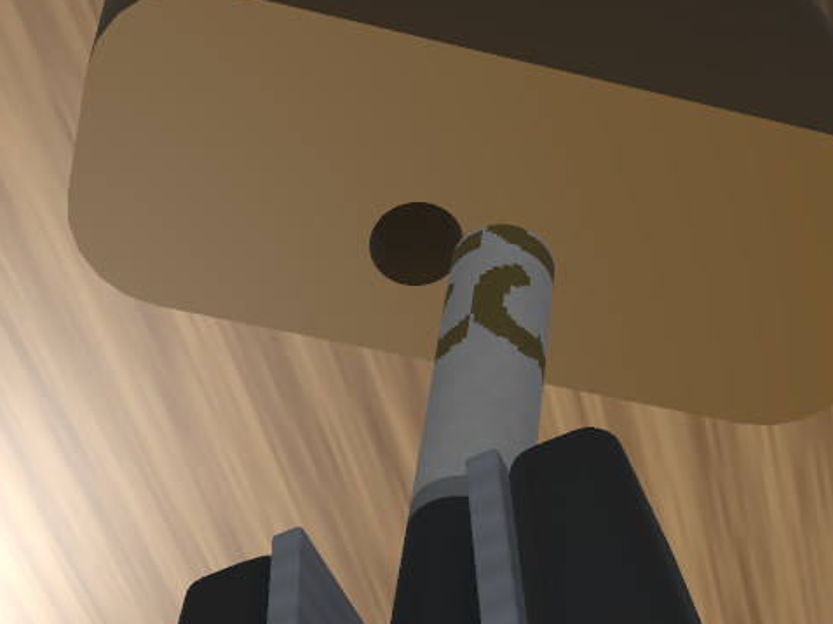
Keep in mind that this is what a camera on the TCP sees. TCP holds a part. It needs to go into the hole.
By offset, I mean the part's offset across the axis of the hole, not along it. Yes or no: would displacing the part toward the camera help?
No
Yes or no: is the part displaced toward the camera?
Yes
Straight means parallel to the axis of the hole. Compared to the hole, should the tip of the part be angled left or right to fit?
Left.
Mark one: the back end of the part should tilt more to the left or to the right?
right
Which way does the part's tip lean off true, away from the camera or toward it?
Toward
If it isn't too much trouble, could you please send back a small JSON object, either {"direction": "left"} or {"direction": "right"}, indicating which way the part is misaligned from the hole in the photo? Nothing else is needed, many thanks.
{"direction": "right"}
